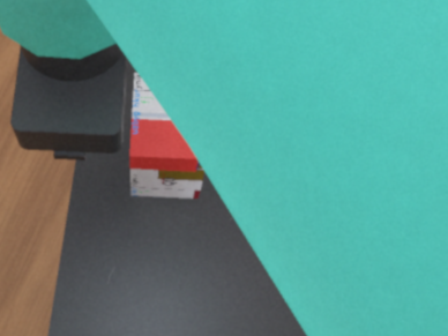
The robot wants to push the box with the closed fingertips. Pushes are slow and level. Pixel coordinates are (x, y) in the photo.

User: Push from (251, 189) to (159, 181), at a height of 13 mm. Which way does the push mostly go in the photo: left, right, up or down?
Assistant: left

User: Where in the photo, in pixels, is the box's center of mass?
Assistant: (167, 138)

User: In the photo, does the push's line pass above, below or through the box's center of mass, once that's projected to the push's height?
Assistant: Below it

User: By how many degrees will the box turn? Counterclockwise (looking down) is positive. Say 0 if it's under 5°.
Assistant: -25
